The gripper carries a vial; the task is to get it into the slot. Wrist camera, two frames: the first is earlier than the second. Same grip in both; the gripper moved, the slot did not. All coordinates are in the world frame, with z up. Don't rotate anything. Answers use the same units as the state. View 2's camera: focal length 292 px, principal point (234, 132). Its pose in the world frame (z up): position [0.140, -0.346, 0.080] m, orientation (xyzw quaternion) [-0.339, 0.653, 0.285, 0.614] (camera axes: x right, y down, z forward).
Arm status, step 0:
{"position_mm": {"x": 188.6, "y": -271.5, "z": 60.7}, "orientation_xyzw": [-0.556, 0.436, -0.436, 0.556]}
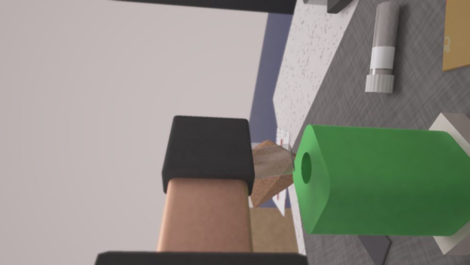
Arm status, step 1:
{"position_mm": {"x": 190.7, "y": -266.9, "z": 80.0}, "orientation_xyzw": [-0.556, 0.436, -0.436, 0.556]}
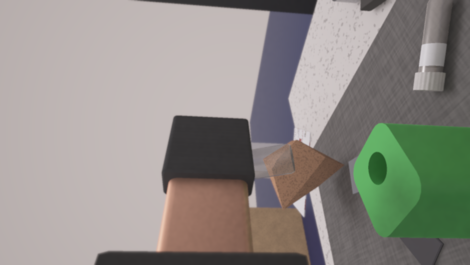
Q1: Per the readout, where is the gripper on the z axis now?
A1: 80.0 mm
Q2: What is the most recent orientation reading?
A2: [-0.556, 0.436, -0.436, 0.556]
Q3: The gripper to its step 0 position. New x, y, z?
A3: {"x": 188.6, "y": -271.5, "z": 60.7}
